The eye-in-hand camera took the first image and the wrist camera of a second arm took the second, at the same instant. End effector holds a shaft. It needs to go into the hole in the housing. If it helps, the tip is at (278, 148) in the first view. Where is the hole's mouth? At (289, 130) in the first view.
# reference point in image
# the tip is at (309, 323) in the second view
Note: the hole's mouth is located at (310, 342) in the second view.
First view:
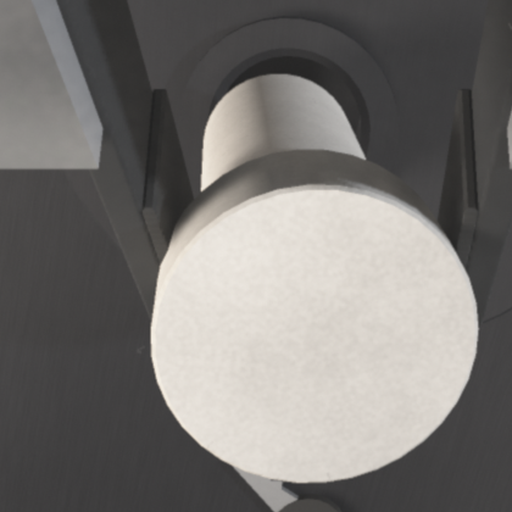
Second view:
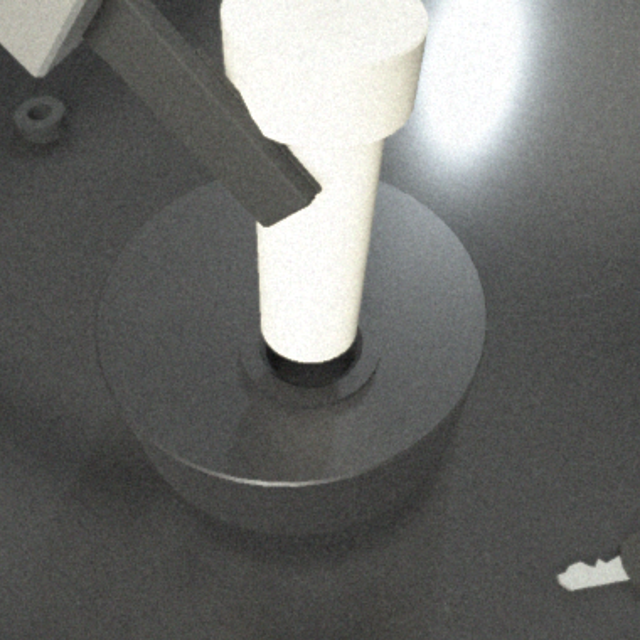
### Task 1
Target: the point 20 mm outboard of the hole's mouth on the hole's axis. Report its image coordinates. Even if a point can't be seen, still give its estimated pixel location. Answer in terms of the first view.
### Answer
(284, 153)

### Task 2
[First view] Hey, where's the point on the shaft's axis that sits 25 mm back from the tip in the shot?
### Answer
(285, 183)

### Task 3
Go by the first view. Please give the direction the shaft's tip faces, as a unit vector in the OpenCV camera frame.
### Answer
[-0.11, -0.38, 0.92]

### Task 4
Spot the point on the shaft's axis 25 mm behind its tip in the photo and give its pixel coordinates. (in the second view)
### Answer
(312, 266)

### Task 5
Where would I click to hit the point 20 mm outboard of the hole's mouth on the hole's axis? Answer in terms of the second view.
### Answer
(308, 306)

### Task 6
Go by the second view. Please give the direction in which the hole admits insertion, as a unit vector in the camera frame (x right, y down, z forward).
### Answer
[0.02, 0.47, 0.88]

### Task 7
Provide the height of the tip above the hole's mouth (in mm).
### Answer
13.2

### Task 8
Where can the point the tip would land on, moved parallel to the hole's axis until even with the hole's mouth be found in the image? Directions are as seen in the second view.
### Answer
(310, 346)

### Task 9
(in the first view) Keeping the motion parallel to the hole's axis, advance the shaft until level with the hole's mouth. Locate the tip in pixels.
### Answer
(282, 133)

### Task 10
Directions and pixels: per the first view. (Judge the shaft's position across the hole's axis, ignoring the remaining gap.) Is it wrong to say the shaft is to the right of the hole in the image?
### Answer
Yes

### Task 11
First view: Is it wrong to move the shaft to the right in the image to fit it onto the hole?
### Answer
No

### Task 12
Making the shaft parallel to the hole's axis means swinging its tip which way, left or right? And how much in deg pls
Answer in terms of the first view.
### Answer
6.3 degrees right

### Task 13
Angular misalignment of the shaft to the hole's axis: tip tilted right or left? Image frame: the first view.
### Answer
left

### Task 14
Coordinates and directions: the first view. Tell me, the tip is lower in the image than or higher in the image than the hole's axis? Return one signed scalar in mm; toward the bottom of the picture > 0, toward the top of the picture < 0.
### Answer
0.7

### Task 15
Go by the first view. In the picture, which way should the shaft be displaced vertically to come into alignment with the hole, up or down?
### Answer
Up

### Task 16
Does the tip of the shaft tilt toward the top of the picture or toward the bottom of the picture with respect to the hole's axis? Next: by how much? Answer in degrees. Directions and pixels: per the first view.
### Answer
1.0 degrees up

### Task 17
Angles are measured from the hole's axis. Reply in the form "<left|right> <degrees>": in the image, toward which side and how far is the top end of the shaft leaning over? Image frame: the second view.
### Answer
right 4.0
